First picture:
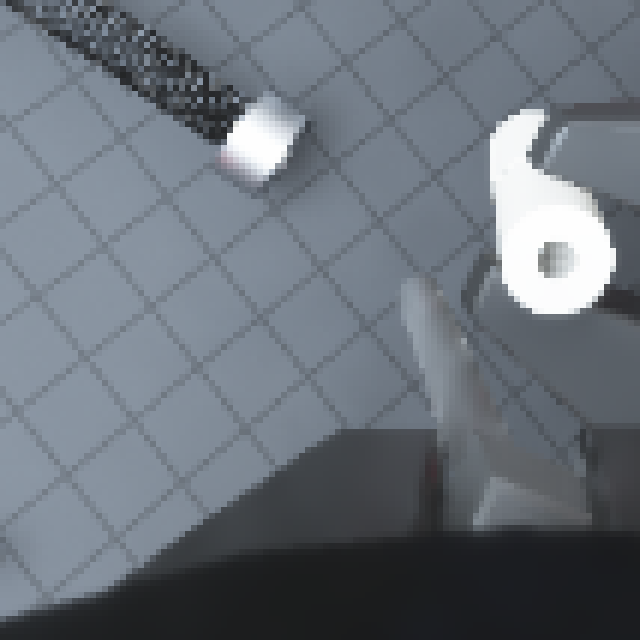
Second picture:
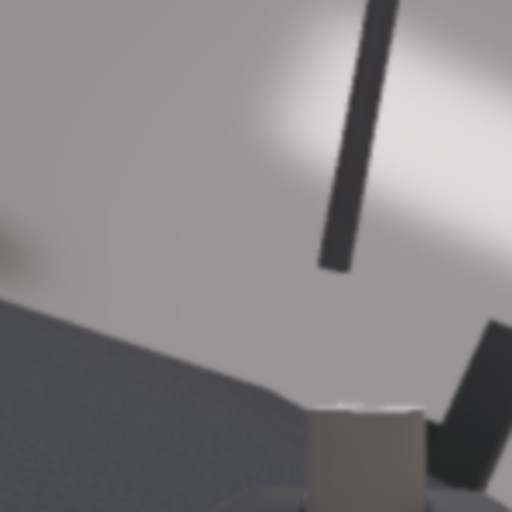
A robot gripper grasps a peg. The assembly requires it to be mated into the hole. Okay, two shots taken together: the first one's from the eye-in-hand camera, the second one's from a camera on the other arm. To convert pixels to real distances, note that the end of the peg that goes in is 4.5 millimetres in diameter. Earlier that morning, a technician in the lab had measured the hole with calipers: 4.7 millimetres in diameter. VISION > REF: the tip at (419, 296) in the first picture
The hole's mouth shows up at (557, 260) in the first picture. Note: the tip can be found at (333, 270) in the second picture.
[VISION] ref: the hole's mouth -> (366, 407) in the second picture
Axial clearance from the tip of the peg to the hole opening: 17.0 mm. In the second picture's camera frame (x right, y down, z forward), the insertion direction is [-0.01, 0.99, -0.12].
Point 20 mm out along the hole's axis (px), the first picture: (573, 325)
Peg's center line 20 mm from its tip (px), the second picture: (360, 122)
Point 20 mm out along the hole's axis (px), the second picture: (369, 227)
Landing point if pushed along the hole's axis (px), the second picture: (330, 402)
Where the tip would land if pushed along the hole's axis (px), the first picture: (422, 244)
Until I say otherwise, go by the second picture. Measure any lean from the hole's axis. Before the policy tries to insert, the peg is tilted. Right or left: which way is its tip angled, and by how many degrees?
Left, 9 degrees
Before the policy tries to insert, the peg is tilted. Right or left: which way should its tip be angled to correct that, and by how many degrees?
Right, 9 degrees
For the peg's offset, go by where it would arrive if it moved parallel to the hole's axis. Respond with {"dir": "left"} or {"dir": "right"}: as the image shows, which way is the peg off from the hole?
{"dir": "left"}
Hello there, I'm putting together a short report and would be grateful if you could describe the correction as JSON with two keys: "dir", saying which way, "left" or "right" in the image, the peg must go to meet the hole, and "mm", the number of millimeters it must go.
{"dir": "right", "mm": 4}
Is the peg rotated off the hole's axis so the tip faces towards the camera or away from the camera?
Away
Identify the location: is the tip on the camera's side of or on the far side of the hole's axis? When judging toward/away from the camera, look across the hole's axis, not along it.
Far side
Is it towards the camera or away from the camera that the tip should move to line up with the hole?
Towards
